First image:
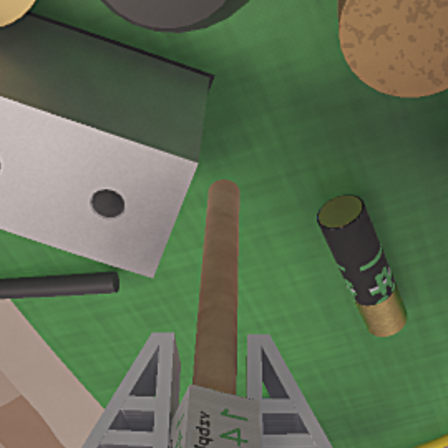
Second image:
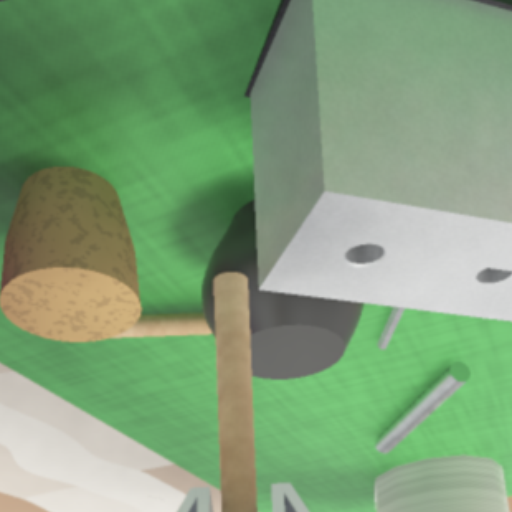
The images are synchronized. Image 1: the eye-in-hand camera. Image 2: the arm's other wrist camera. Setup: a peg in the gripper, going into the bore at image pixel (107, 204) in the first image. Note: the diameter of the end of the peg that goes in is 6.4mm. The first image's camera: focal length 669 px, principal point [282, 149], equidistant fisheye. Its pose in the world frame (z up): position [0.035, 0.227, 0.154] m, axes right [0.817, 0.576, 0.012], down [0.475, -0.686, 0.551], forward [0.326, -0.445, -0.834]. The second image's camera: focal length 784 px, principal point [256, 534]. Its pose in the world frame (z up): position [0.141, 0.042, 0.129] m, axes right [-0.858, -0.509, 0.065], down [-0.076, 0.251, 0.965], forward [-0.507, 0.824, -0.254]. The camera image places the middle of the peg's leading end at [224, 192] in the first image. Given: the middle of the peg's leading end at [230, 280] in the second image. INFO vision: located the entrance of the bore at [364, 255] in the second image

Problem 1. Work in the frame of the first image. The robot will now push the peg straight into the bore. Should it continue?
No. Shift the peg 23.3 mm left and 9.4 mm farther from the camera. Then slide it straight in.
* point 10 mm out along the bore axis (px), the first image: [99, 232]
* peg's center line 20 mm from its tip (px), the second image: [234, 381]
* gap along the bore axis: 1.2 mm
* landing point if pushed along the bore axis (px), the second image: [230, 275]
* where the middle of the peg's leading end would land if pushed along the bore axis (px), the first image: [224, 189]
